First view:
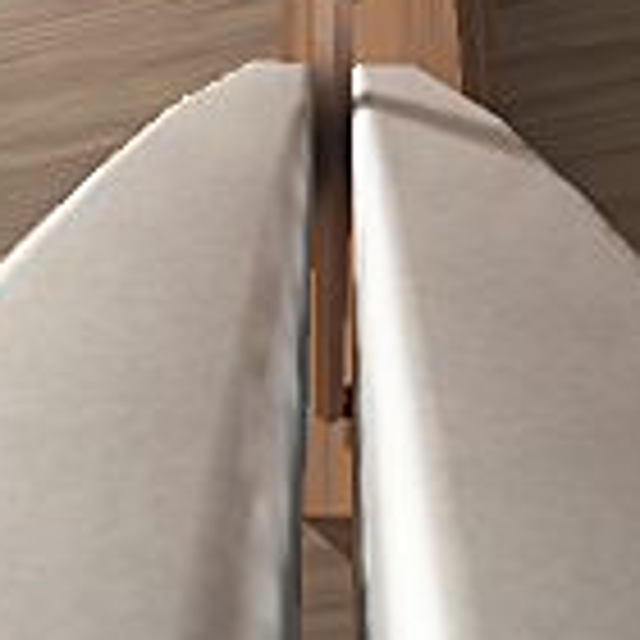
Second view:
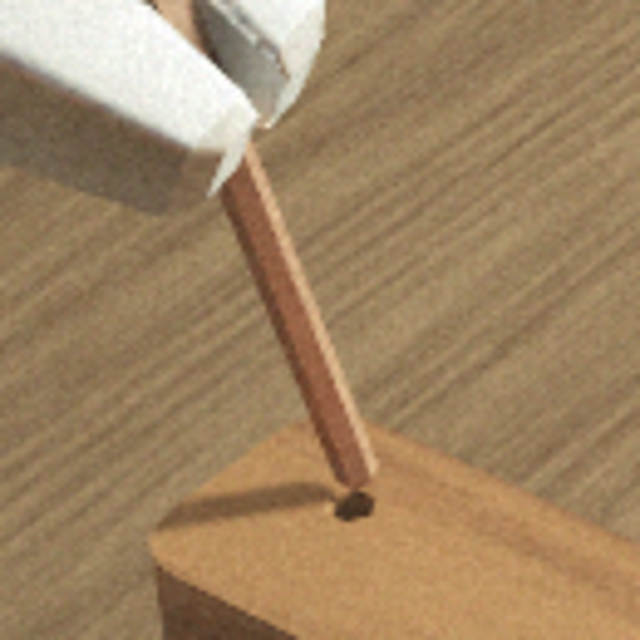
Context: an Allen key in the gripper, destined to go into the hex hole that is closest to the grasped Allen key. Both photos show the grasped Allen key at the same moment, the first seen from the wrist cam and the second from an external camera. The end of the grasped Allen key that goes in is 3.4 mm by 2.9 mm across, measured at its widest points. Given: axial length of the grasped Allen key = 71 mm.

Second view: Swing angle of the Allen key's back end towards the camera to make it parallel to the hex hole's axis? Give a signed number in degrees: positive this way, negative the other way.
-17
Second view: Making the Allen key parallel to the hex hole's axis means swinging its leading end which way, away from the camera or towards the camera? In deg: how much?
towards, 17 degrees
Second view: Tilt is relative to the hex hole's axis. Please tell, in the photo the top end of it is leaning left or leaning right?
left
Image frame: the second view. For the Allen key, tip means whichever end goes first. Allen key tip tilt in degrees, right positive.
10
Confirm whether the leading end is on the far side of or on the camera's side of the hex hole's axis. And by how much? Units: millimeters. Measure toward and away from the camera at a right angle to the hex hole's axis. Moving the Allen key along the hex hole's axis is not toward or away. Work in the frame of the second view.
far side, 2.1 mm
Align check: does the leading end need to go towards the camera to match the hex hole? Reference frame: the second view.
yes
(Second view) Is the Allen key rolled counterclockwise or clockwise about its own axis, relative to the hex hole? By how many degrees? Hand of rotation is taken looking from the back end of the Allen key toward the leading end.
Hard to tell from this view: probably between 14 degrees clockwise and 18 degrees counterclockwise. I'd look again from closer, or from another side.
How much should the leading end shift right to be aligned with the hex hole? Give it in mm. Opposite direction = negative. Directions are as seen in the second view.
-0.7
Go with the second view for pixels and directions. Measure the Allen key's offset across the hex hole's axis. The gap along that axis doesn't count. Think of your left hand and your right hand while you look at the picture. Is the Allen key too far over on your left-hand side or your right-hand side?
It's too far over on the right-hand side.
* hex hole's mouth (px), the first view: (351, 402)
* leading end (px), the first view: (329, 409)
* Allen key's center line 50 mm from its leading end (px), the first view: (333, 127)
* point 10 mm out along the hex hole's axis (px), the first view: (319, 365)
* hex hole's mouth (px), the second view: (351, 505)
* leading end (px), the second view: (357, 474)
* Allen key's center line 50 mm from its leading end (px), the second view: (178, 27)
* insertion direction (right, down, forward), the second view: [0.02, 0.69, 0.73]
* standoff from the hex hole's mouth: 1.2 mm
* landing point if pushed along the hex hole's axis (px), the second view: (358, 487)
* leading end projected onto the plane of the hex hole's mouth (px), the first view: (333, 413)
